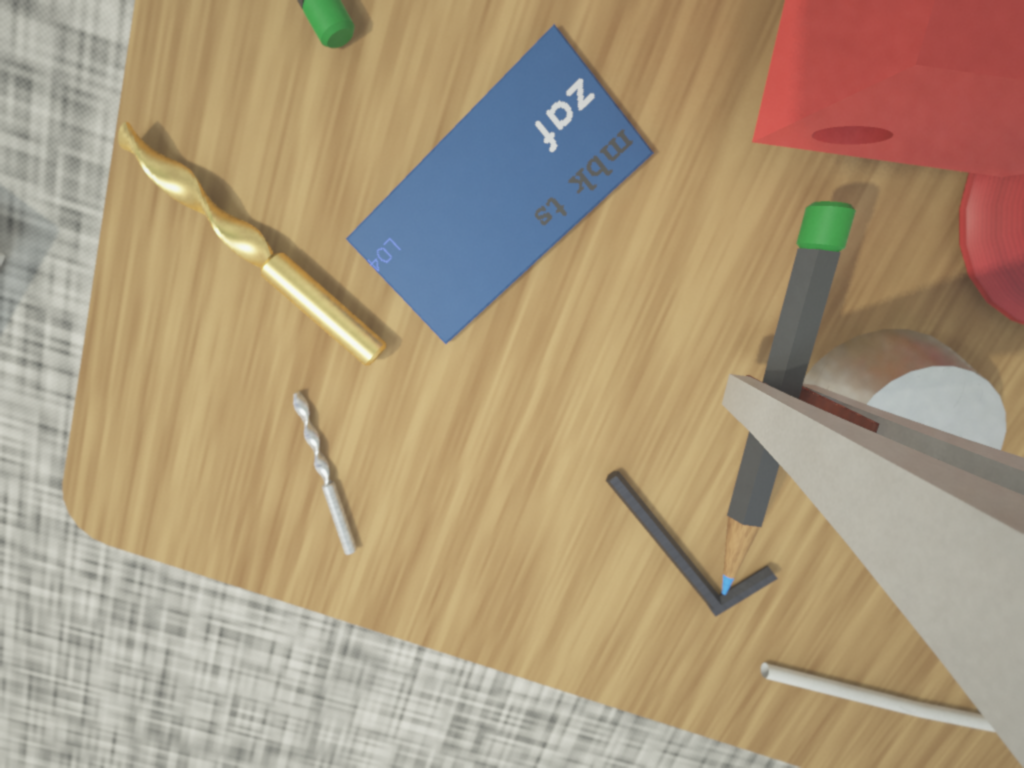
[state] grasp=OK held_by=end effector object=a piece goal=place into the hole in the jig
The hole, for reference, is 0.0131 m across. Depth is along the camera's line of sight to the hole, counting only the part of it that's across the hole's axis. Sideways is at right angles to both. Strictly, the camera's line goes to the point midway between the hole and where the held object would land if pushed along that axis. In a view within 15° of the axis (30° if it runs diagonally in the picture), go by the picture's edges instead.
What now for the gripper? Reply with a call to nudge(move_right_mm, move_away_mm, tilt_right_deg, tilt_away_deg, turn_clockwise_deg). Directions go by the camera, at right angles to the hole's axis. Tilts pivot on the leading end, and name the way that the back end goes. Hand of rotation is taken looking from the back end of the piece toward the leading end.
nudge(0.0, 0.0, 0, 0, 0)

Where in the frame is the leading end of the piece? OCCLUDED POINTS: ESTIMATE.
[831, 203]

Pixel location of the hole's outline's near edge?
[853, 125]

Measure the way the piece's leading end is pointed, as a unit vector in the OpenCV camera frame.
[0.13, -0.96, -0.26]

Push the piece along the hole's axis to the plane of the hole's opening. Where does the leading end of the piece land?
[850, 135]

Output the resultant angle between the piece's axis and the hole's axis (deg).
0.2°
